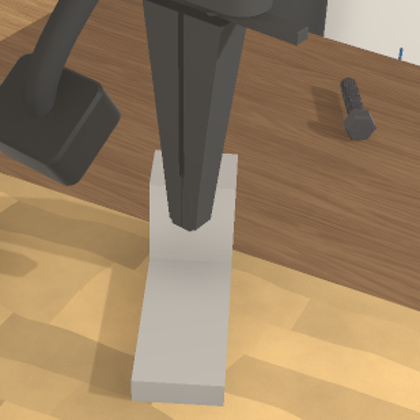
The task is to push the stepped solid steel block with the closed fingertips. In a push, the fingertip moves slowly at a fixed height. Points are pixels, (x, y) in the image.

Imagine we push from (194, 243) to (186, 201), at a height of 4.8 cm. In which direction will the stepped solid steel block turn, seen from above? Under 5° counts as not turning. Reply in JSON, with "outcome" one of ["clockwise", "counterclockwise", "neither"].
{"outcome": "neither"}

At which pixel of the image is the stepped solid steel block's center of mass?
(189, 258)

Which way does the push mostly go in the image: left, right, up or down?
up
